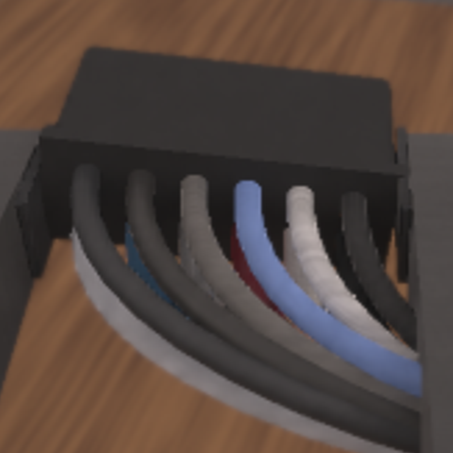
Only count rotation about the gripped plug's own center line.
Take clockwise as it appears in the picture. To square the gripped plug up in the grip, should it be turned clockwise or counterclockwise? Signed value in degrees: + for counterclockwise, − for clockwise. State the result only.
7
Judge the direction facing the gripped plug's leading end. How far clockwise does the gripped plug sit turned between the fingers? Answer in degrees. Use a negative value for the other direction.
-7
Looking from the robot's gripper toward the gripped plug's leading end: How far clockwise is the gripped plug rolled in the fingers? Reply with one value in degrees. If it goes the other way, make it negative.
7
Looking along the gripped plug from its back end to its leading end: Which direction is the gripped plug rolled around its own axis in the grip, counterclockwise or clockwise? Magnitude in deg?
Clockwise, 7°
